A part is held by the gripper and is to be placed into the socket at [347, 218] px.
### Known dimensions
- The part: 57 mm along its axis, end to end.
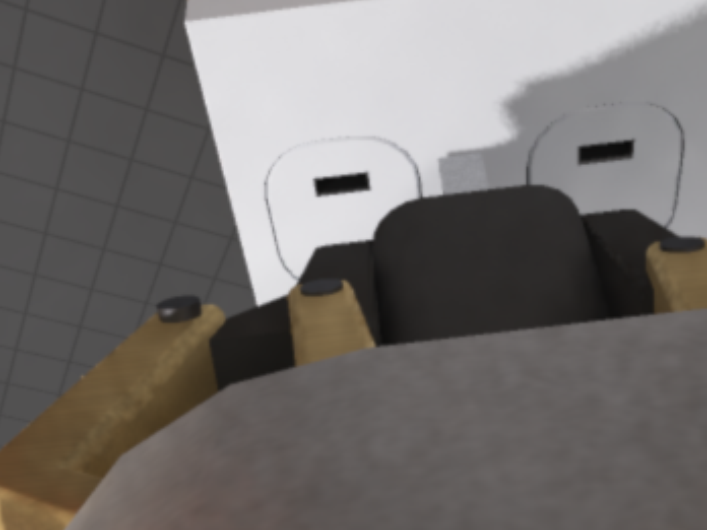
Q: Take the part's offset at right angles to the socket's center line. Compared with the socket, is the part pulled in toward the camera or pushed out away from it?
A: Pulled in
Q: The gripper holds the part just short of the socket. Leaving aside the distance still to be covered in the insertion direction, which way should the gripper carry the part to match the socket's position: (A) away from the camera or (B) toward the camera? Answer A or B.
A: A
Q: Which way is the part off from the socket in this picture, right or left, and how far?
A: Right, 17.5 mm
